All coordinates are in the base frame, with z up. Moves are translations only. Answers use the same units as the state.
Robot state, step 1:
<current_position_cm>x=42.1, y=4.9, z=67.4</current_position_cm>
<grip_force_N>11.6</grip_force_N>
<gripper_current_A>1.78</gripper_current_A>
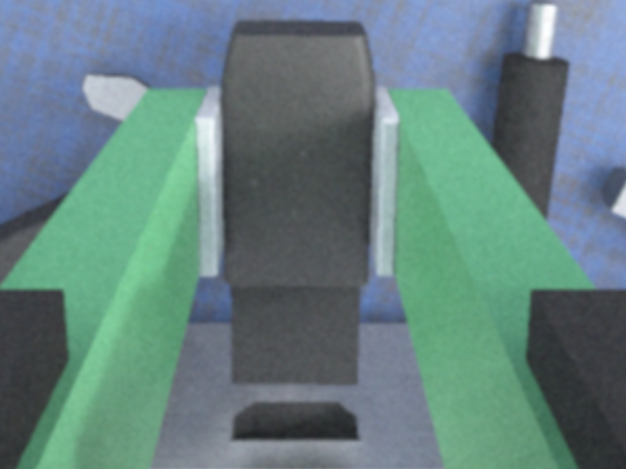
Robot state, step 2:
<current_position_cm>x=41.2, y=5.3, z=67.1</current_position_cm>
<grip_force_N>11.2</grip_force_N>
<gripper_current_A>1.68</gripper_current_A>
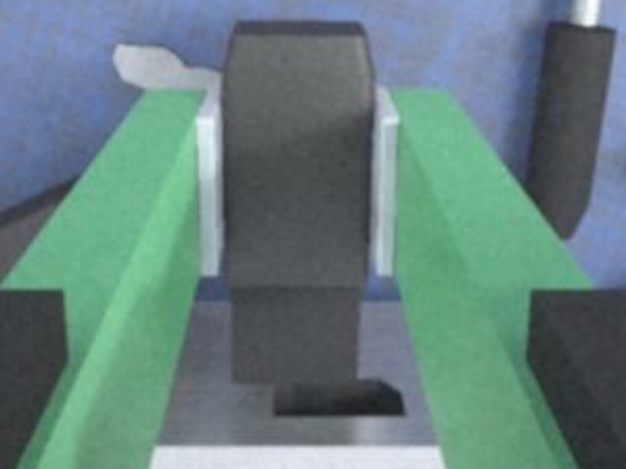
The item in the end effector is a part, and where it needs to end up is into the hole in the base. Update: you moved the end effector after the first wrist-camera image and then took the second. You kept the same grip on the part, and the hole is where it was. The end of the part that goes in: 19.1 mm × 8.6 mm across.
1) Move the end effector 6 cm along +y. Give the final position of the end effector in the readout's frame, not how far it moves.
x=41.2, y=11.3, z=67.1

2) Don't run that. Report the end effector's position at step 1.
x=42.1, y=4.9, z=67.4
